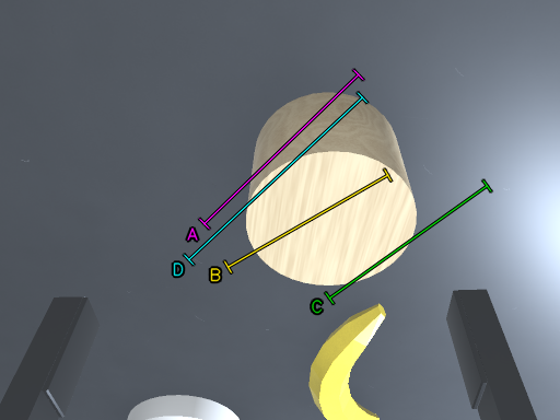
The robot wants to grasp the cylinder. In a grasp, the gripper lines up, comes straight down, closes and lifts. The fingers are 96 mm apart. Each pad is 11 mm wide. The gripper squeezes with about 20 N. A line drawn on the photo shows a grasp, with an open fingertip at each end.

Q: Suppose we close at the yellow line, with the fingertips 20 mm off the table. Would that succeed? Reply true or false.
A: false
